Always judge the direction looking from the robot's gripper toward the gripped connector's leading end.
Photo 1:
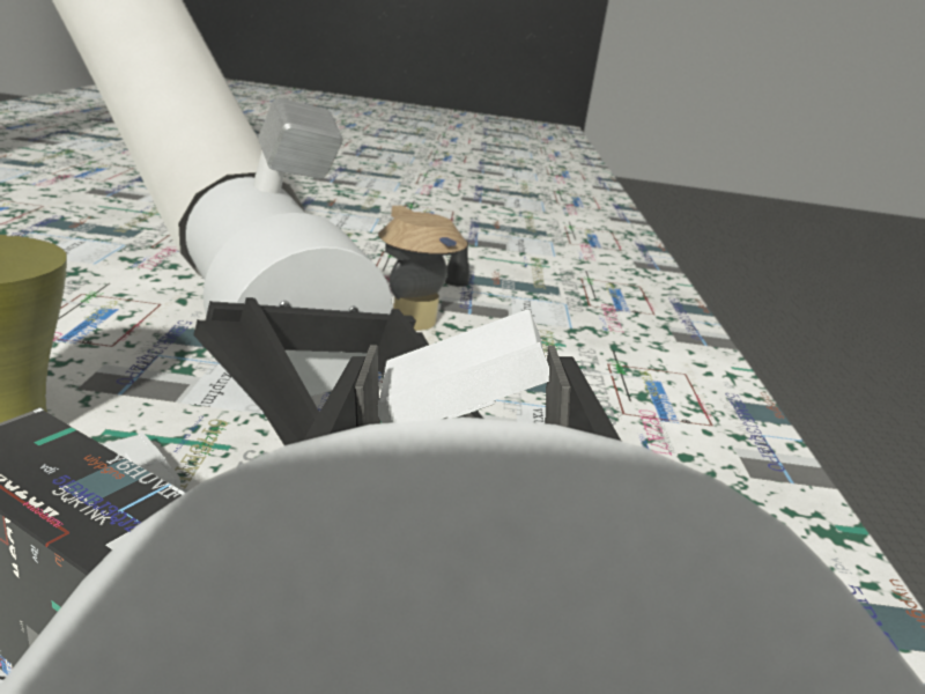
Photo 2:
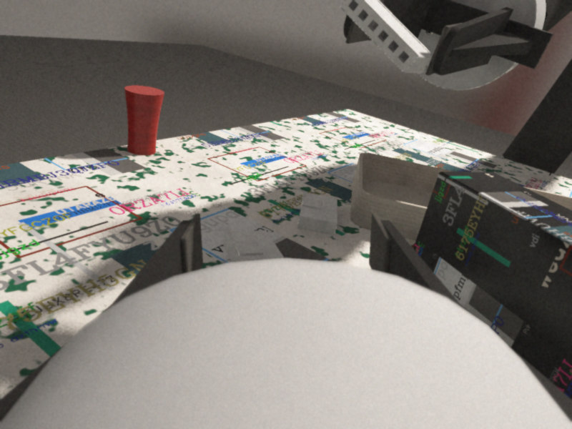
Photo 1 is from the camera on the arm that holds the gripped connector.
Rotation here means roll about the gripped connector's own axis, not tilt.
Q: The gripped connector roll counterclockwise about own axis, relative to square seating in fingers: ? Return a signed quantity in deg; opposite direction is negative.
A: +22
